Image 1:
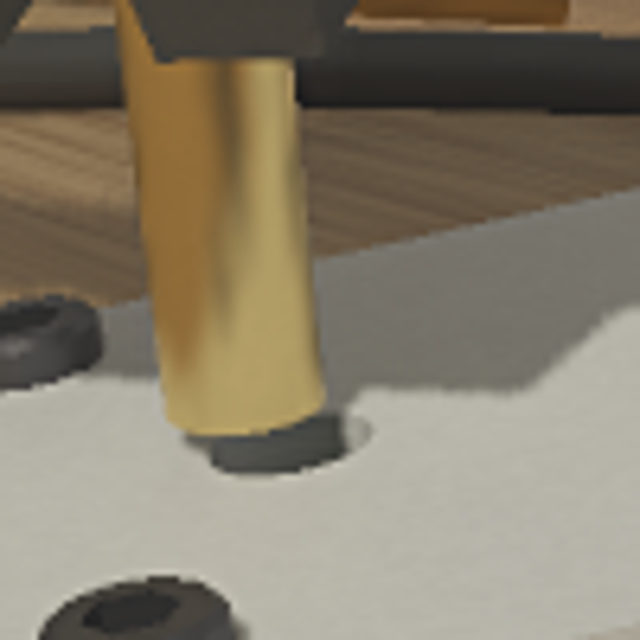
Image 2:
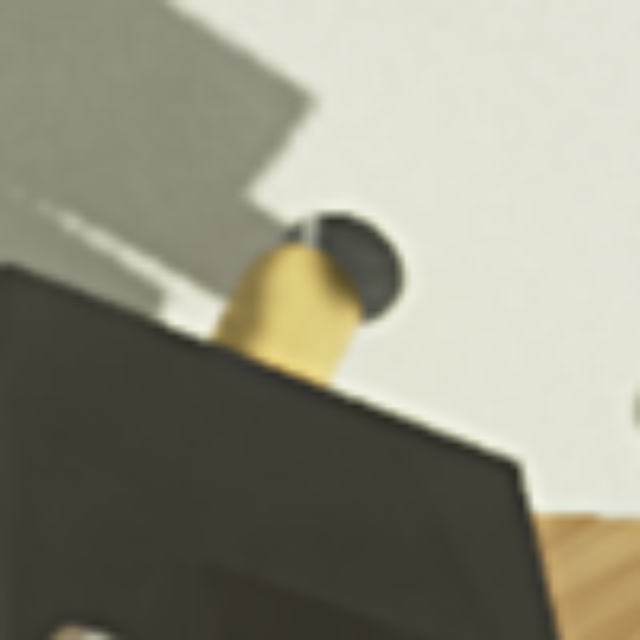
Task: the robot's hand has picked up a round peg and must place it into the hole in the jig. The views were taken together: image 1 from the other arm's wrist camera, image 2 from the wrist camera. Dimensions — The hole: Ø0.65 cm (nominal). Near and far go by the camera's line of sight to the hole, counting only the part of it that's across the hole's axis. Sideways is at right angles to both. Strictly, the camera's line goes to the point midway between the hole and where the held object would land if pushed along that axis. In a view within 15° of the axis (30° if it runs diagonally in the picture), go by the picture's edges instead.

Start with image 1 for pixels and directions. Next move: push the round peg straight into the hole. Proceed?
No. Swing the round peg's tail end 3° left, pivoting on its tip. Move the round peg 1.5 mm right and 1.8 mm to the near side. Then guide it straight in.
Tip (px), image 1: (244, 404)
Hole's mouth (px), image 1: (289, 443)
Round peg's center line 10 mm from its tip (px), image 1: (216, 154)
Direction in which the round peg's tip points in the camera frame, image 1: [0.15, 0.86, 0.48]
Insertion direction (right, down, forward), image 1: [0.20, 0.87, 0.45]
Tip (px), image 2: (299, 304)
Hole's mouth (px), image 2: (341, 269)
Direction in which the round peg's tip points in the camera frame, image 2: [0.28, -0.56, 0.78]
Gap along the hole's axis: 1.3 mm
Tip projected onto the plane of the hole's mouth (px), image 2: (307, 290)
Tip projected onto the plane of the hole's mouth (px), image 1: (249, 435)
